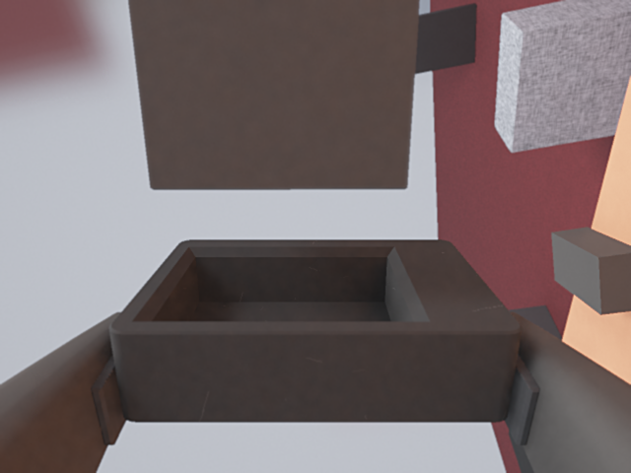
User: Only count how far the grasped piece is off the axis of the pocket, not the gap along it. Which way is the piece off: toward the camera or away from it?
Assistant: Toward the camera, 2.7 mm.
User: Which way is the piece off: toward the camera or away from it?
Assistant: Toward the camera, 2.7 mm.
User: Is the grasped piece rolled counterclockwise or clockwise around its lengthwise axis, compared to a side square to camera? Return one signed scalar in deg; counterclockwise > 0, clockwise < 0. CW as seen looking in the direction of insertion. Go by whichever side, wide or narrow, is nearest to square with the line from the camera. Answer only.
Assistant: -4
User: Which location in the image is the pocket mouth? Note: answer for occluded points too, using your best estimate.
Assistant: (287, 277)
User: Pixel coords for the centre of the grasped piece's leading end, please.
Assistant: (284, 173)
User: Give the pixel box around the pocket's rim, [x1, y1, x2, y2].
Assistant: [147, 249, 416, 316]
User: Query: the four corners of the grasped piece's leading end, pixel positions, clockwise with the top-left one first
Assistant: (153, 190), (195, 161), (381, 161), (404, 189)
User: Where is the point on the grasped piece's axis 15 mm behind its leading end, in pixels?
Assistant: (282, 91)
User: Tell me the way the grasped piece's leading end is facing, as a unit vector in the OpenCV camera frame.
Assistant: [0.00, 0.95, 0.32]
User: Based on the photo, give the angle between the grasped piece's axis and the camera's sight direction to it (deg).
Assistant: 79
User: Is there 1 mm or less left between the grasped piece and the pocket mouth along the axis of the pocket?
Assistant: no
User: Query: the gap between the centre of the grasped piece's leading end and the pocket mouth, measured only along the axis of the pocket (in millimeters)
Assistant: 22.6
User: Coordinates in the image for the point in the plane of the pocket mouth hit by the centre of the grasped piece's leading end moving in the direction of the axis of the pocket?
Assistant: (286, 282)
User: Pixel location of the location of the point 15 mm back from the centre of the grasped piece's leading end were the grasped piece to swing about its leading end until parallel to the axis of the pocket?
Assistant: (282, 91)
